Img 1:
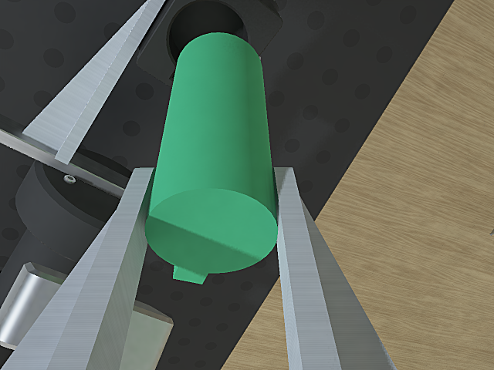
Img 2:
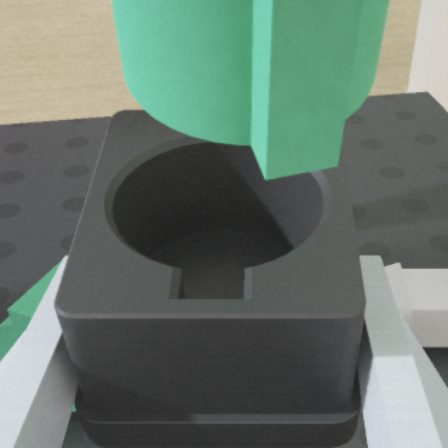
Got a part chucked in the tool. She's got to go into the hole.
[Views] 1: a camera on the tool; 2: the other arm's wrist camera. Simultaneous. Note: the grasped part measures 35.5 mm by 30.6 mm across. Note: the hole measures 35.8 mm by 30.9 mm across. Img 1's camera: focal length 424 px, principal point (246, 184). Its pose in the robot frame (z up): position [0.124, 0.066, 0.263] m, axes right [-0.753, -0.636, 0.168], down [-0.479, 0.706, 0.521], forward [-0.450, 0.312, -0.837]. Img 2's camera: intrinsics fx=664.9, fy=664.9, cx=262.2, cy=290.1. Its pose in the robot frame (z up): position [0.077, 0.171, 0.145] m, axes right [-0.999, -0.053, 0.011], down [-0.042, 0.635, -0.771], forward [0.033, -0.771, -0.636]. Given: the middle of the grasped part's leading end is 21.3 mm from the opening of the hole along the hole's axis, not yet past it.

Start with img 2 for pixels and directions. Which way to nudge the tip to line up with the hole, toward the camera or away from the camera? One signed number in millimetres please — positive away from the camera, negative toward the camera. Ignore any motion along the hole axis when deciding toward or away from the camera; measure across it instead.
+1.7
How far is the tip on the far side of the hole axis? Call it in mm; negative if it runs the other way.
-1.7
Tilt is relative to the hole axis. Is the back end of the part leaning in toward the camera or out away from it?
toward
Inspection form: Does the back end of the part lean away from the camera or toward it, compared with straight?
The back end leans 9° toward the camera.
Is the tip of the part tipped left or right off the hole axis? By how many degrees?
Left, 1°
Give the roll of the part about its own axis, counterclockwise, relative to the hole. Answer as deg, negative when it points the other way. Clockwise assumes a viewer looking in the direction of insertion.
+16
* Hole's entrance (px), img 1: (208, 43)
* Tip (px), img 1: (219, 74)
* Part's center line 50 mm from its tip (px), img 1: (215, 167)
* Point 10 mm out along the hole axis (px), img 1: (209, 52)
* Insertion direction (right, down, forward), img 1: [-0.10, -0.59, 0.80]
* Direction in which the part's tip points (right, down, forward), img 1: [-0.02, -0.70, 0.72]
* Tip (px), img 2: (249, 59)
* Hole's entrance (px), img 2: (218, 193)
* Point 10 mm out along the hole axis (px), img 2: (214, 134)
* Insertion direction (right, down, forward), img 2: [0.00, 0.70, 0.71]
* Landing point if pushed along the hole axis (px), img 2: (251, 200)
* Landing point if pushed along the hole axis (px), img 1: (217, 53)
